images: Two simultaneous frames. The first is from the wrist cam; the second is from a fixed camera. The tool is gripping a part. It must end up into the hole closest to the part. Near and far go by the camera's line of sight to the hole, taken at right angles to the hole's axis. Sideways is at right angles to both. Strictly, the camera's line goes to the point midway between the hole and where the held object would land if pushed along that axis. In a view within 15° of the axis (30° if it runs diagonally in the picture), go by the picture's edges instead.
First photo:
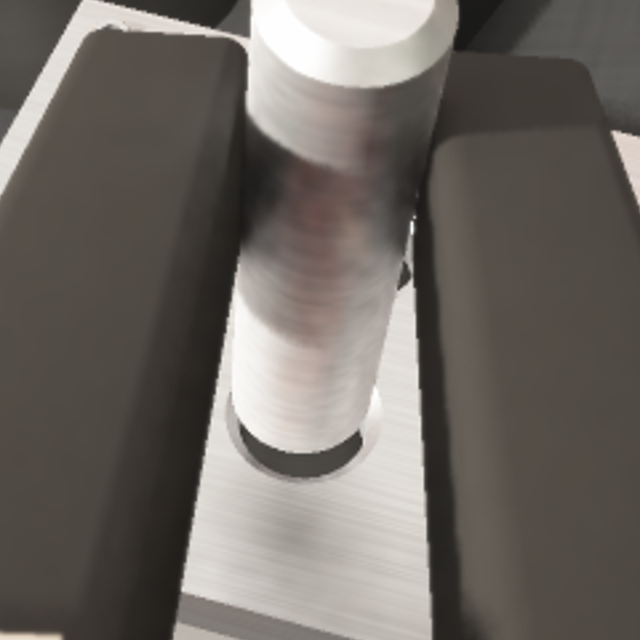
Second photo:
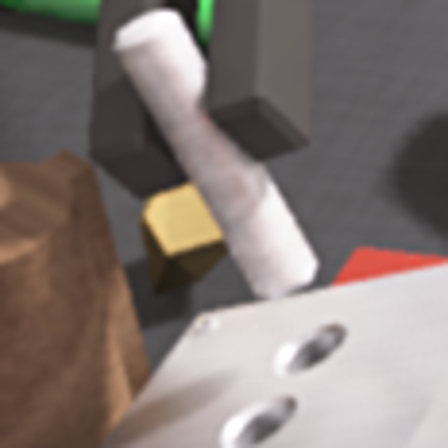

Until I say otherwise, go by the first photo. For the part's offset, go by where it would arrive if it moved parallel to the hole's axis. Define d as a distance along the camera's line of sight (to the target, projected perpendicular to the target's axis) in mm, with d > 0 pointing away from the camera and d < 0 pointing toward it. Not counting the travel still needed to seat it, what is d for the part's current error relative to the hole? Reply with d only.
-5.0
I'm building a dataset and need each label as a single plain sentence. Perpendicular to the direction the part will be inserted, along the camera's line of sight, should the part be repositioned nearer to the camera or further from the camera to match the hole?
It should be repositioned further from the camera.
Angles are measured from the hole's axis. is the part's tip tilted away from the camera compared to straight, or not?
yes
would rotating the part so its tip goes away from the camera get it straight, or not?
no
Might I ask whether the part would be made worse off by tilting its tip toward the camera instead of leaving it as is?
No
